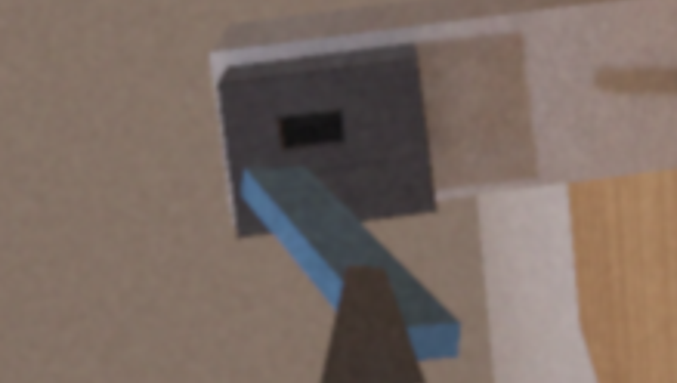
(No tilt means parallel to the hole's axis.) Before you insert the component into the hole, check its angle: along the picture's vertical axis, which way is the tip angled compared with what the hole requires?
Up
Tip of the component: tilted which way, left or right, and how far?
20° to the left
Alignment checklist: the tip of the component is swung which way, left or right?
left
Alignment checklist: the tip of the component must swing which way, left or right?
right
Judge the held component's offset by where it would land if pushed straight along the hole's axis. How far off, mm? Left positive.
5 mm
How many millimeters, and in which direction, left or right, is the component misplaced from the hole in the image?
5 mm, left
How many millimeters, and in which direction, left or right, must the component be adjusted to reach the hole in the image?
5 mm, right
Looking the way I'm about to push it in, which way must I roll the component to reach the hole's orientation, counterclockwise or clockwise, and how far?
Counterclockwise, 11°.
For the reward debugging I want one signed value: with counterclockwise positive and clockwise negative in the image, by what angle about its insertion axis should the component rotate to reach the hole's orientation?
11°
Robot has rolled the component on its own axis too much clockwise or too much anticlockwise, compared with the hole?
clockwise
